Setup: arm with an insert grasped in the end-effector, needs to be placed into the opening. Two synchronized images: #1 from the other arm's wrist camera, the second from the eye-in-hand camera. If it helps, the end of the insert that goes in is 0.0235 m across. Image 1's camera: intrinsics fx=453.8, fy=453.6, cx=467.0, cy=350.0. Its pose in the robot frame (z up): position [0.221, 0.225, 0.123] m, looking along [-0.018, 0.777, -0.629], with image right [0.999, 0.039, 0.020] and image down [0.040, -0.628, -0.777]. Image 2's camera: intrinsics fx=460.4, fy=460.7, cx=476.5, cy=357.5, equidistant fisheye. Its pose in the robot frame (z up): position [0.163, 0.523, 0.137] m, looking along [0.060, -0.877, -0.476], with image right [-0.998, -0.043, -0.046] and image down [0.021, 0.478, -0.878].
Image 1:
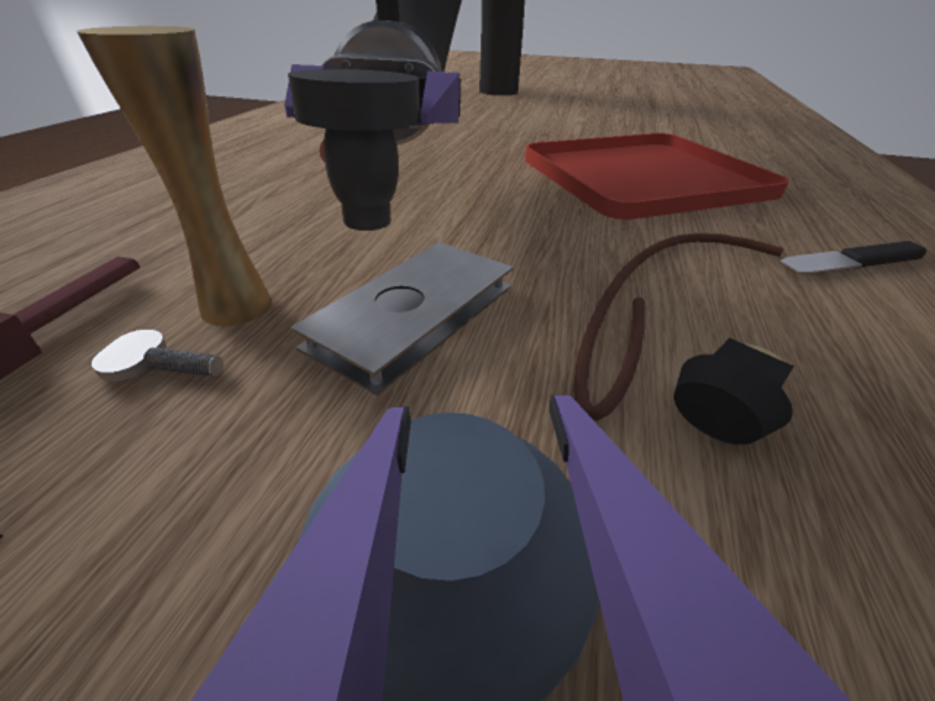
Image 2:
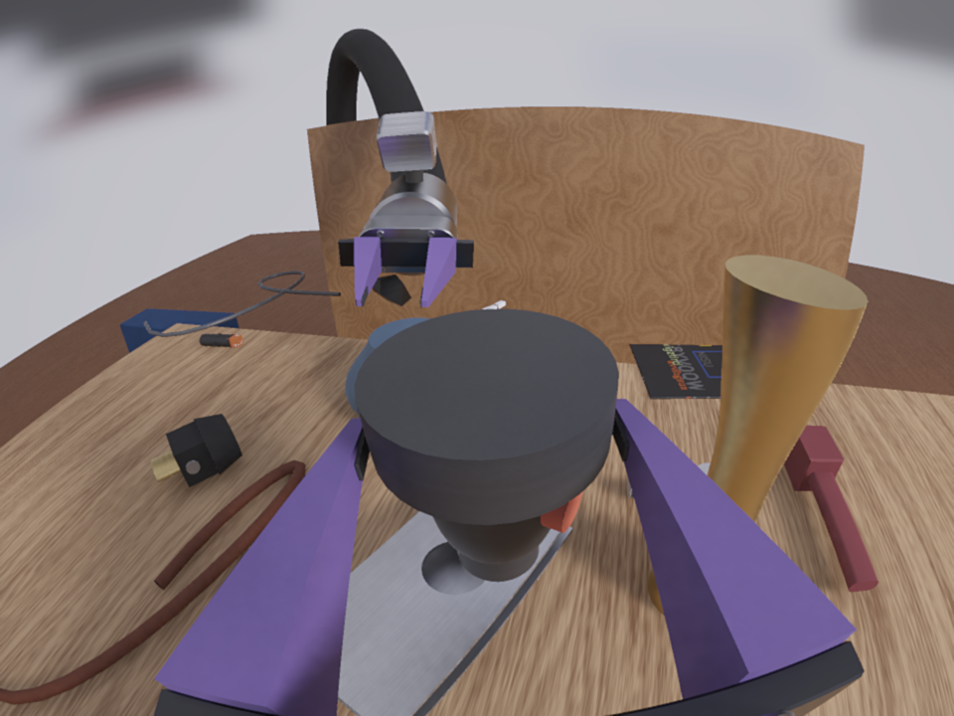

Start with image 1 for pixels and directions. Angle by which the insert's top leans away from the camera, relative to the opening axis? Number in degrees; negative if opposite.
3
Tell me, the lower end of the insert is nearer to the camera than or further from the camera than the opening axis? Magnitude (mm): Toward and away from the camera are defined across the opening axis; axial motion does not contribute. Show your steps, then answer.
Image 1: tip at (367, 222), opening at (399, 298)
Image 2: tip at (498, 549), opening at (455, 566)
Let g be the gap along the axis, d the offset away from image 1's camera, and s the offset to the right in image 1
s ≈ -12.0 mm
In image 1 it looks 38.6 mm out along the axis: 0.85 g + 0.53 d + 0.02 s = 38.6
In image 2 it looks 3.2 mm out along the axis: 0.59 g - 0.81 d - 0.04 s = 3.2
Solving: g = 32.9 mm, d = 20.6 mm
Answer: 20.6 mm further
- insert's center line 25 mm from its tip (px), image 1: (363, 170)
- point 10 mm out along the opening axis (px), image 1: (398, 281)
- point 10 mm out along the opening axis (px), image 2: (453, 550)
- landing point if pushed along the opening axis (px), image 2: (499, 606)
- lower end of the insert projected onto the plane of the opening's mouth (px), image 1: (374, 280)
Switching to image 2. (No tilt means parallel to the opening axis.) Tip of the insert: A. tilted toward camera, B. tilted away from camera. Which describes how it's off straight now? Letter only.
B
